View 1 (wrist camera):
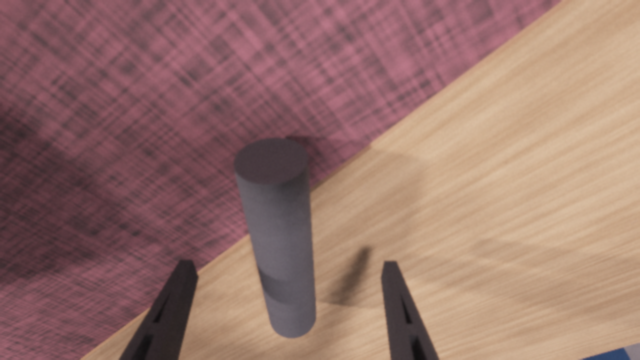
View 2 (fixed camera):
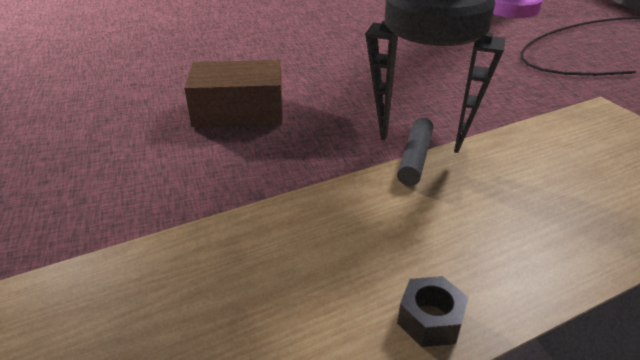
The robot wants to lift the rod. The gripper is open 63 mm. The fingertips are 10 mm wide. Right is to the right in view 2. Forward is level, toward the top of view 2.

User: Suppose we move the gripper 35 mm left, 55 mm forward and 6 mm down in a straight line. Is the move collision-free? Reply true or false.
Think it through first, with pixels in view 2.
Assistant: Path of the gripper's tip: (419, 143) to (376, 119)
Height above the table: 17 mm to 11 mm
After 33 mm, a finger hits the rod at (429, 138).
Answer: false
